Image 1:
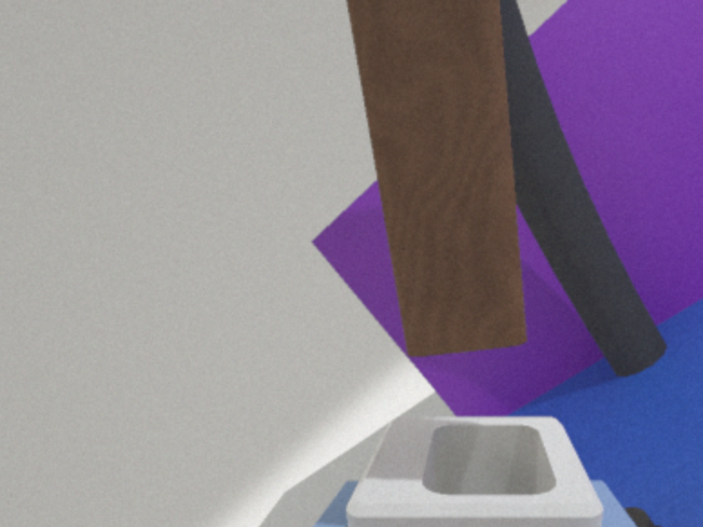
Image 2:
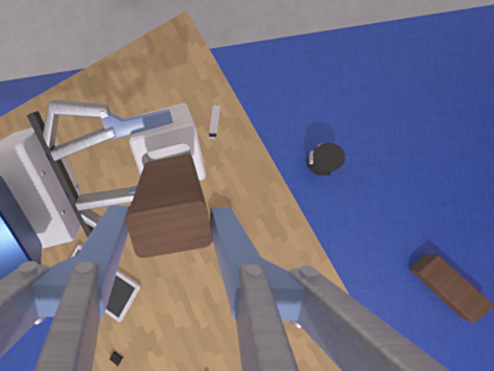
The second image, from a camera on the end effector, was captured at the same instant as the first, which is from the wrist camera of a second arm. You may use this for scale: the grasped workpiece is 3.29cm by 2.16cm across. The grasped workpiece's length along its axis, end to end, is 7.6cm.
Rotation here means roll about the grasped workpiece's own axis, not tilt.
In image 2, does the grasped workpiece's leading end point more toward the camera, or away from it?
Away

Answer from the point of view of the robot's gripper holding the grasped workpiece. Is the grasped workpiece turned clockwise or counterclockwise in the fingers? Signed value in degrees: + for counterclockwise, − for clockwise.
+12.5

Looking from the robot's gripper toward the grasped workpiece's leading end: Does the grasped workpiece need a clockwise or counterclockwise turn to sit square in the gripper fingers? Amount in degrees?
Clockwise, 12.5°

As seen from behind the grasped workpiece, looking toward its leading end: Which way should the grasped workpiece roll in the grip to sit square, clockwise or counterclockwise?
Clockwise
